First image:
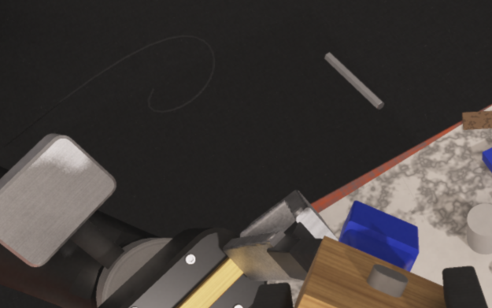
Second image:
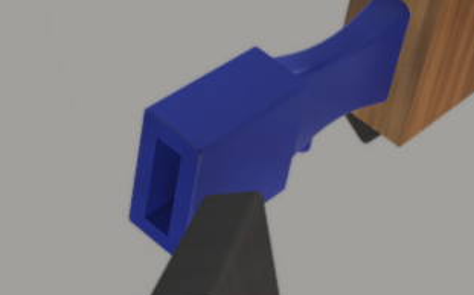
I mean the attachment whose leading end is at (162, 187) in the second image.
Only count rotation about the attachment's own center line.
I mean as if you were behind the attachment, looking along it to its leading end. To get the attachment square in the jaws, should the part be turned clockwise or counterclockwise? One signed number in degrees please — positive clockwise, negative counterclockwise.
-29

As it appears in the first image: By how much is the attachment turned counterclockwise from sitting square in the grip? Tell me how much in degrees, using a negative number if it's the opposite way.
-29

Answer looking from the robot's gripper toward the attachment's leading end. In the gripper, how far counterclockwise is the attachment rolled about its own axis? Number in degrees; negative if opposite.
-29
